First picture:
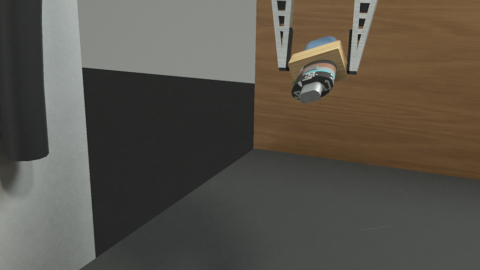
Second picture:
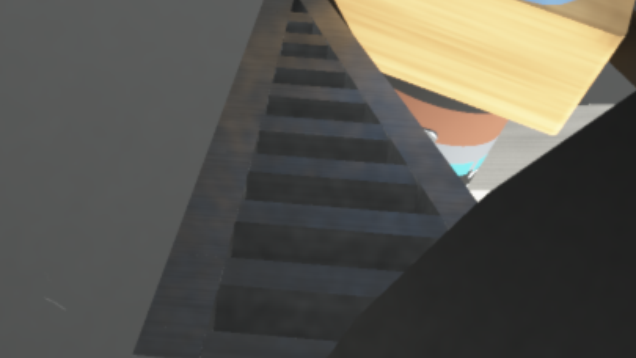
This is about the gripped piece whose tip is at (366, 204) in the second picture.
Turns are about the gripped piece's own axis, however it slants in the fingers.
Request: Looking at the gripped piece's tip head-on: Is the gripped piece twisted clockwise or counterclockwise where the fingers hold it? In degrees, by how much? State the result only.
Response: Counterclockwise, 20 degrees
